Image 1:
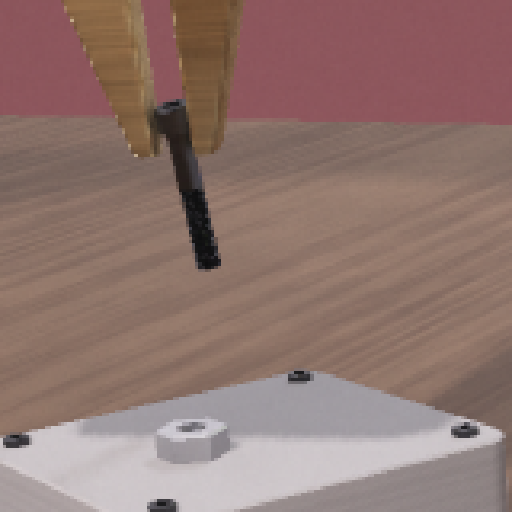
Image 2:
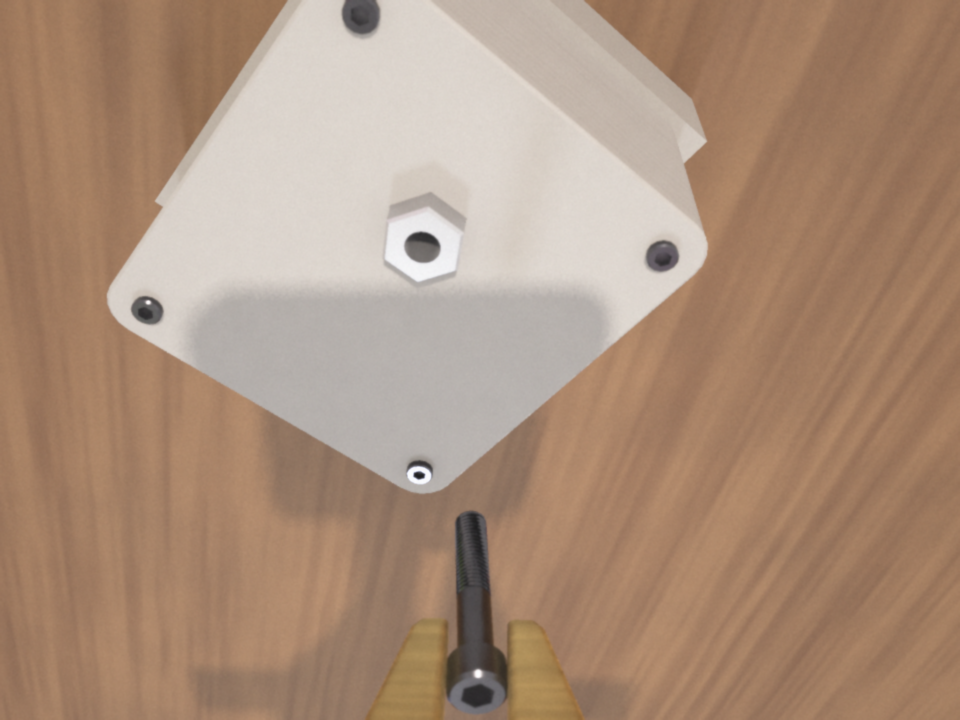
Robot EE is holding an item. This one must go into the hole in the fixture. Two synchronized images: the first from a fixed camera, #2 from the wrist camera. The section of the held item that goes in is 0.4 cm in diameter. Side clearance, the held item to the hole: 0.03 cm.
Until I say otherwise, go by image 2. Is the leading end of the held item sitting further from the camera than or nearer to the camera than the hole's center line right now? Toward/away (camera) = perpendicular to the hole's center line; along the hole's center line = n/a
Further

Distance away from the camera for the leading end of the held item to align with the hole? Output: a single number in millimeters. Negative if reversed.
-27.7

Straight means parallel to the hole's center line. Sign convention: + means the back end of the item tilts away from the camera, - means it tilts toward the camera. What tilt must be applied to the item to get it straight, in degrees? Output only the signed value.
+9

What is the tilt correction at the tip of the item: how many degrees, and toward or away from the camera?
9° toward the camera
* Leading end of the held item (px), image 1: (208, 266)
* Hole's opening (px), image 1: (191, 427)
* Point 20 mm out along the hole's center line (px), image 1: (179, 292)
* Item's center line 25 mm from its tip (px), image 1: (173, 111)
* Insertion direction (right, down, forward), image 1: [0.06, 0.96, 0.28]
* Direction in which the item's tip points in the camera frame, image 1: [0.18, 0.91, 0.39]
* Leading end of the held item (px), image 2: (470, 522)
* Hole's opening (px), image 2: (422, 247)
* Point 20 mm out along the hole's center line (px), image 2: (402, 348)
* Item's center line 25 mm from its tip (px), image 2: (477, 686)
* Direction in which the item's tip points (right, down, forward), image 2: [-0.05, -0.49, 0.87]
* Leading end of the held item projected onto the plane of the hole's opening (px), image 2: (477, 426)
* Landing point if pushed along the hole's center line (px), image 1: (218, 375)

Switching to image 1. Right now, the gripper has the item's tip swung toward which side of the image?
Right

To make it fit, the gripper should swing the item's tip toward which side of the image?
Left
